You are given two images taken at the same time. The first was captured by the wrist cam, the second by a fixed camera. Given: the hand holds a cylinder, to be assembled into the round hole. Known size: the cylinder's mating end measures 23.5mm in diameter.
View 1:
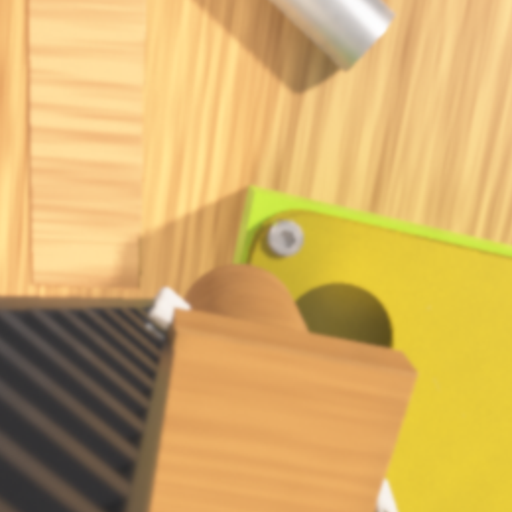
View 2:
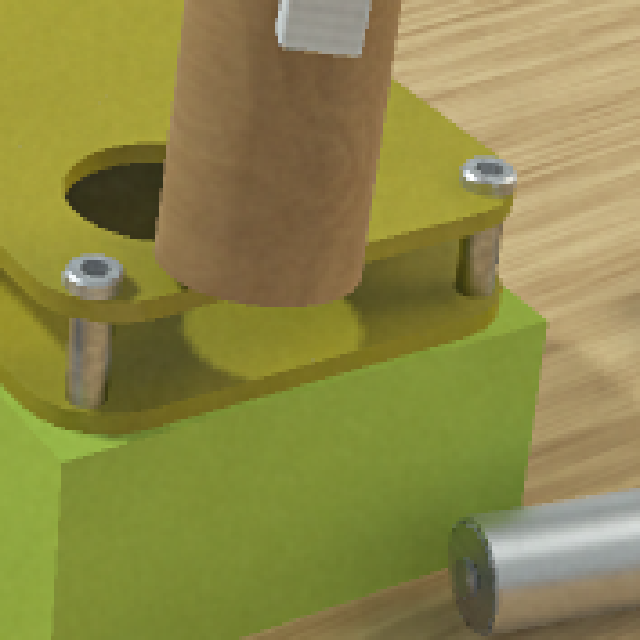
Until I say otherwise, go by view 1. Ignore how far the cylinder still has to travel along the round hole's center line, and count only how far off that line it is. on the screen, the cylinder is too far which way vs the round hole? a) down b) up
b
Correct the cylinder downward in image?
Yes
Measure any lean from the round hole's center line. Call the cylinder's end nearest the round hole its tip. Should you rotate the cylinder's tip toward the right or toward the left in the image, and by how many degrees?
Toward the right, 3°
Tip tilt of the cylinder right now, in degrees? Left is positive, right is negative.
+3°
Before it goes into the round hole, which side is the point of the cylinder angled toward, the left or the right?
It's angled toward the left.
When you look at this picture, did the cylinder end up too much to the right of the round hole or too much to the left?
left
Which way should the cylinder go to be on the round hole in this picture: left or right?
right
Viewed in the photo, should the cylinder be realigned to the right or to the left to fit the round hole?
Right
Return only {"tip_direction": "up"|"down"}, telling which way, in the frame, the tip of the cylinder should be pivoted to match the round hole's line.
{"tip_direction": "down"}
